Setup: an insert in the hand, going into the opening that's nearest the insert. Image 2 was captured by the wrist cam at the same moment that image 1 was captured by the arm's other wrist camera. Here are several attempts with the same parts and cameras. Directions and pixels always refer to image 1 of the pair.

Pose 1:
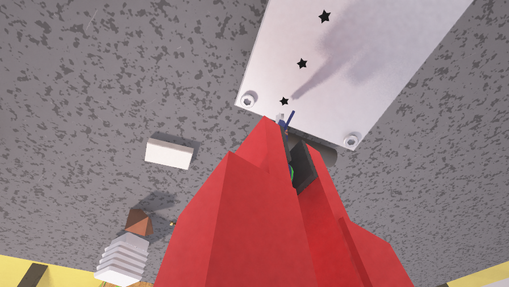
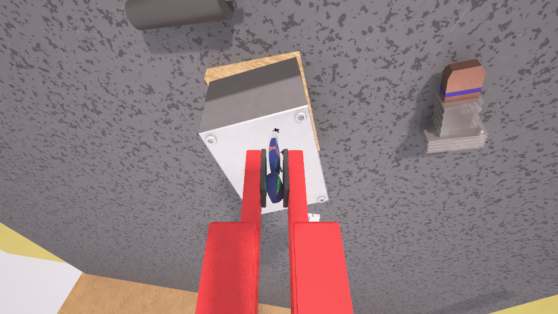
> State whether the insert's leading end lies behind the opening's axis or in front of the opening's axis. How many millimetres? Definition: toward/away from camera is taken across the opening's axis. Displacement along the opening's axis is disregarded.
Behind, 4 mm
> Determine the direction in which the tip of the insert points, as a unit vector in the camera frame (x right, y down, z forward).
[0.11, -0.62, 0.77]

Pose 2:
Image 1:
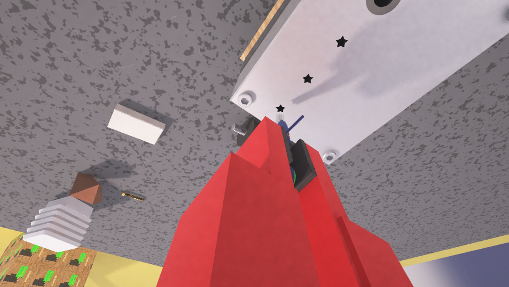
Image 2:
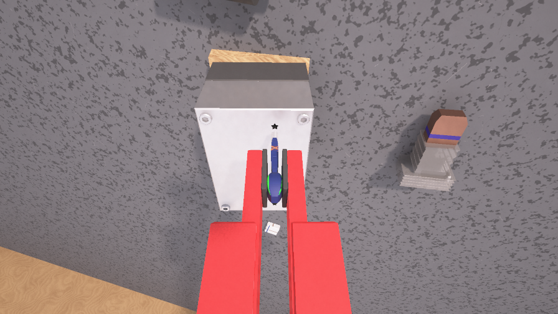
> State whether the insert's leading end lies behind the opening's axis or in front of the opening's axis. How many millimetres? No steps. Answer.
0 mm
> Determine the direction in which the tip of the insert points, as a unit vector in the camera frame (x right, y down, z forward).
[0.11, -0.62, 0.77]

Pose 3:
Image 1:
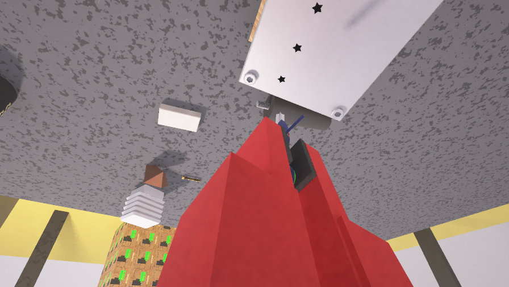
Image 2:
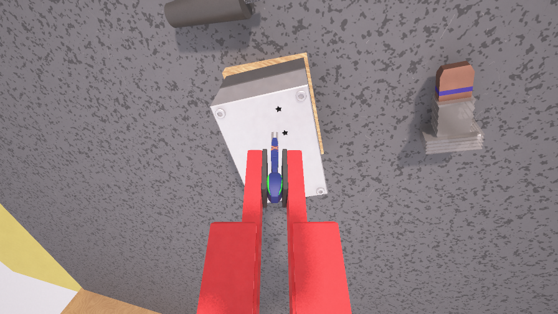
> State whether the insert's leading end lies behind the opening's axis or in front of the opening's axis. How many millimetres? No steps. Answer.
Behind, 1 mm
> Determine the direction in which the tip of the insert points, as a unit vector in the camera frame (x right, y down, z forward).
[0.11, -0.62, 0.77]

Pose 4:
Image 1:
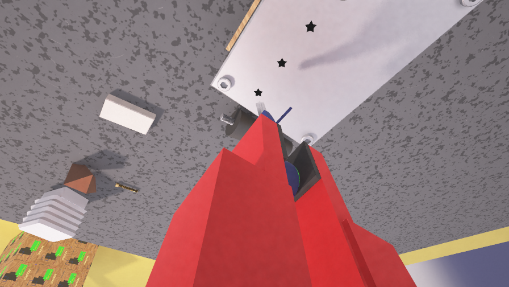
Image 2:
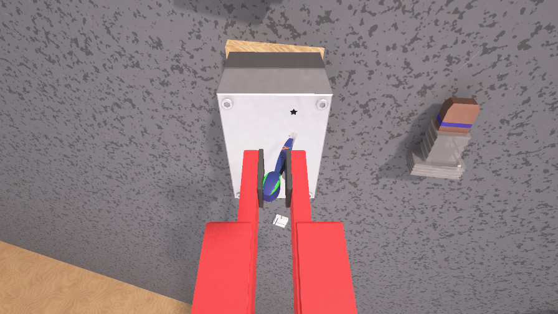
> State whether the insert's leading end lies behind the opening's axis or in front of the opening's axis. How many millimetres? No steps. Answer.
In front, 3 mm
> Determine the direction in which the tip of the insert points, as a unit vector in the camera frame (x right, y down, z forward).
[-0.17, -0.74, 0.65]
